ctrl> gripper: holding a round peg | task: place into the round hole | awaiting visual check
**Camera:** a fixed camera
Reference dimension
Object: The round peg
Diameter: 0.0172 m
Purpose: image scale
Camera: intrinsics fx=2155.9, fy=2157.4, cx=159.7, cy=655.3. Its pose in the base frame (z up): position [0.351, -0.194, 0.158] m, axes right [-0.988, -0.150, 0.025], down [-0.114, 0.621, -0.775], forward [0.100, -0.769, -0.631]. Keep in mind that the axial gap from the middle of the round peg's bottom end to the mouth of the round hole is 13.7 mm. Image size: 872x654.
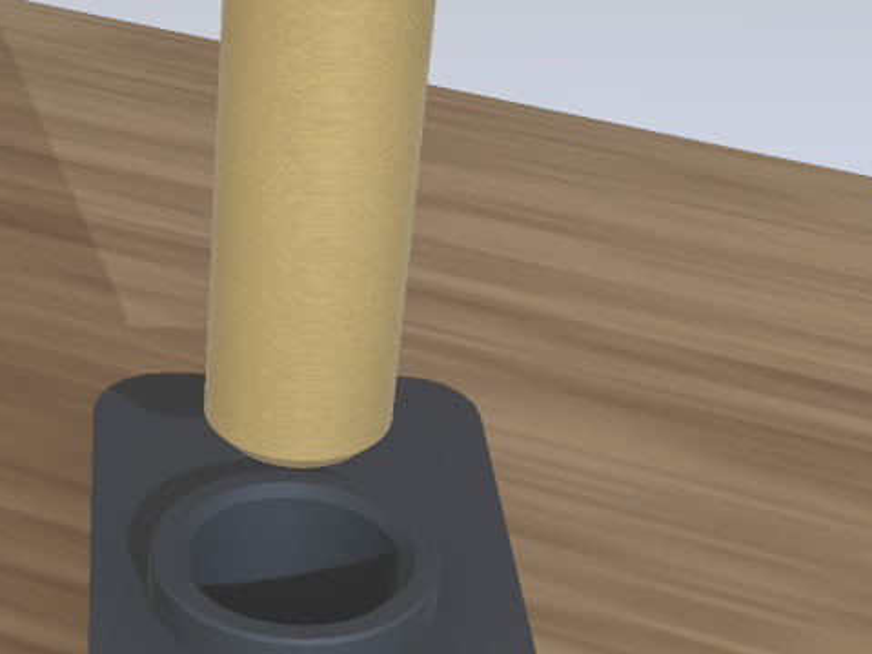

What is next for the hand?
It's lined up and straight, so push it straight in.
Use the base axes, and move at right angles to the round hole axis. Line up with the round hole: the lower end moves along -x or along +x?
-x
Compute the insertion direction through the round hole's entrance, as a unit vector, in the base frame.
[0.00, 0.00, -1.00]
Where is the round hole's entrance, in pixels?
[294, 550]
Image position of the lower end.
[296, 429]
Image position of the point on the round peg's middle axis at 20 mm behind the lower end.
[311, 230]
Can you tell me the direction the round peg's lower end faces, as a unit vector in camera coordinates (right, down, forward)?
[-0.03, 0.79, 0.61]
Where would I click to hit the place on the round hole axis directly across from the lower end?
[304, 430]
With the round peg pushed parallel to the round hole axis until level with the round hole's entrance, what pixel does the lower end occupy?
[287, 549]
